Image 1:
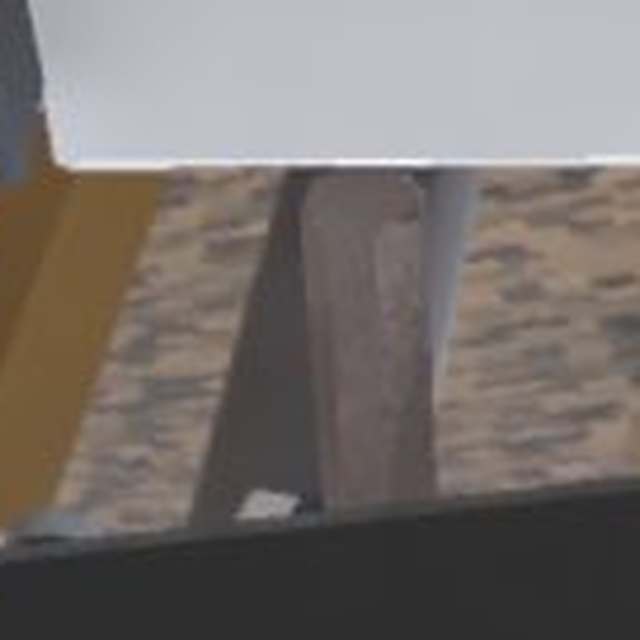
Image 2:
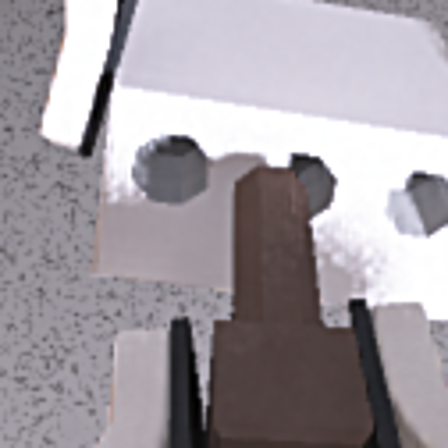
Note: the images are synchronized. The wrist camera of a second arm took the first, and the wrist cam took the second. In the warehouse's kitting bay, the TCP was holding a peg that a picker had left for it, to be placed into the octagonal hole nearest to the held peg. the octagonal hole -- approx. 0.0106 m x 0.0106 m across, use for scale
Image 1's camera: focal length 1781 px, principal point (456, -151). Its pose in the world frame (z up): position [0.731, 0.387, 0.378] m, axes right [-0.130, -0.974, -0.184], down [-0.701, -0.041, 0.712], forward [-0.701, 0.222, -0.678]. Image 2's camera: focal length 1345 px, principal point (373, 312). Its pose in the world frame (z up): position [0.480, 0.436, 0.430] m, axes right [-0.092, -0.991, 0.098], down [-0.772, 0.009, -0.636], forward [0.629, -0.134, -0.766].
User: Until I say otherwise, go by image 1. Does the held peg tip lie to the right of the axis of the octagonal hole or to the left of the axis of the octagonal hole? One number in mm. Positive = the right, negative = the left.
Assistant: -5
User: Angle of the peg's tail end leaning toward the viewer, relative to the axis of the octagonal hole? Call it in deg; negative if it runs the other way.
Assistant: -0.4
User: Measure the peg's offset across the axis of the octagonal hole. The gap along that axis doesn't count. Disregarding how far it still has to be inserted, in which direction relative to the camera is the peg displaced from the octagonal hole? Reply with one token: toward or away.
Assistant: toward
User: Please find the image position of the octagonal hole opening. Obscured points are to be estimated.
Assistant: (415, 97)
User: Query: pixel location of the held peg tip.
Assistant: (362, 195)
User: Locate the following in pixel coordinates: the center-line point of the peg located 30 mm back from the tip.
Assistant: (379, 466)
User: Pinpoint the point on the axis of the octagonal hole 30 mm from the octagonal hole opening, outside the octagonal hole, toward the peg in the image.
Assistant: (438, 382)
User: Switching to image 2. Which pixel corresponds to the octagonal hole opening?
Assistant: (298, 187)
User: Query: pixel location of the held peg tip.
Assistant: (269, 197)
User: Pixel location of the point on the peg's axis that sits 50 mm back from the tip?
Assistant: (281, 406)
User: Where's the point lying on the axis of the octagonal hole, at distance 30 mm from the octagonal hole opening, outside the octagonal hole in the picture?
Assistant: (316, 291)
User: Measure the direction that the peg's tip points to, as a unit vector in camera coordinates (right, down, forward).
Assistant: [-0.09, -0.50, 0.86]
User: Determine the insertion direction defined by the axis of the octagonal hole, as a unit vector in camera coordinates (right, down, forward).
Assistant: [-0.12, -0.50, 0.85]
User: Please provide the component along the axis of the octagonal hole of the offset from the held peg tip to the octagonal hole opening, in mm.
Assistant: 8 mm
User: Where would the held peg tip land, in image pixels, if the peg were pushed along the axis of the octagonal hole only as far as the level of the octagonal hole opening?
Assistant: (266, 171)
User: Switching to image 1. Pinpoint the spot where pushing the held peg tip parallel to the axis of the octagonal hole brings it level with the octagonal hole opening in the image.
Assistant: (353, 110)
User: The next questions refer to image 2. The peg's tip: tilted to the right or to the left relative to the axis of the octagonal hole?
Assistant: Right
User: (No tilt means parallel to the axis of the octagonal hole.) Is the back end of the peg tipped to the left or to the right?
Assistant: left
